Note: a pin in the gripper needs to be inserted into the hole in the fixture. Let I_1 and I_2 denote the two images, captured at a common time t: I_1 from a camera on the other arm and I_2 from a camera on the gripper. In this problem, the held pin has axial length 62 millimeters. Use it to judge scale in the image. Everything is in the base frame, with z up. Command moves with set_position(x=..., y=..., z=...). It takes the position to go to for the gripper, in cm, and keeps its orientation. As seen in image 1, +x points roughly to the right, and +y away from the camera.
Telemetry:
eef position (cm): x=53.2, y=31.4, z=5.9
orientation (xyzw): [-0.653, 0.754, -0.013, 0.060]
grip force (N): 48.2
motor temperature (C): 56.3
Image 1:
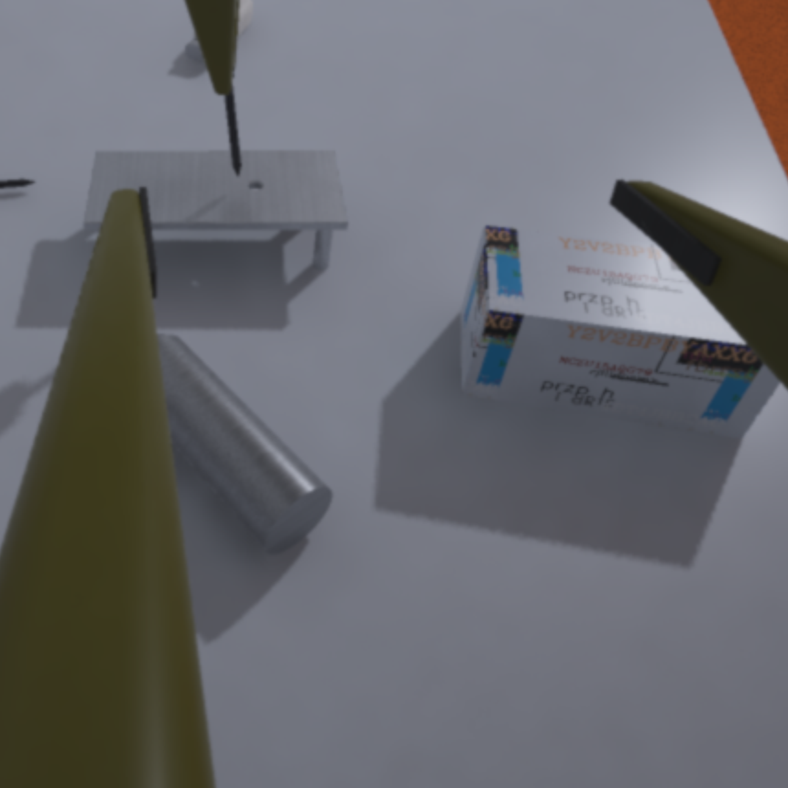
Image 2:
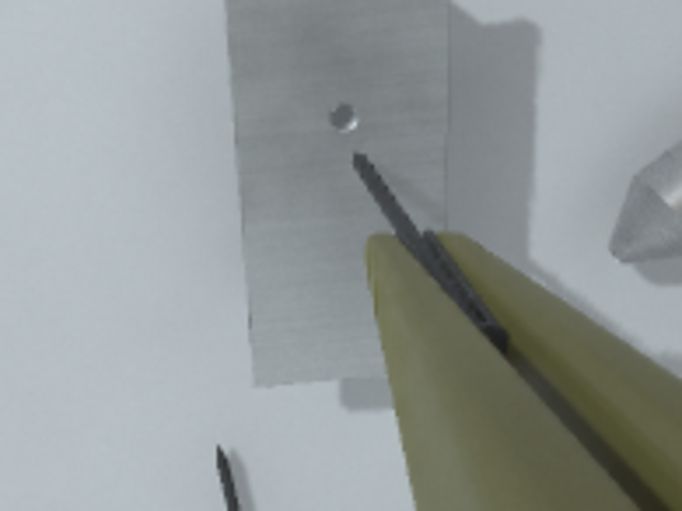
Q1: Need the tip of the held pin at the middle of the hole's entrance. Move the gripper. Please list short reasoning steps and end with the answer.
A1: Now at x=53.2, y=31.4, z=5.9
Move by x=0.5, y=0.1, z=-0.4
x: 53.2 + 0.5 = 53.7
y: 31.4 + 0.1 = 31.5
z: 5.9 - 0.4 = 5.5
Answer: set_position(x=53.7, y=31.5, z=5.5)
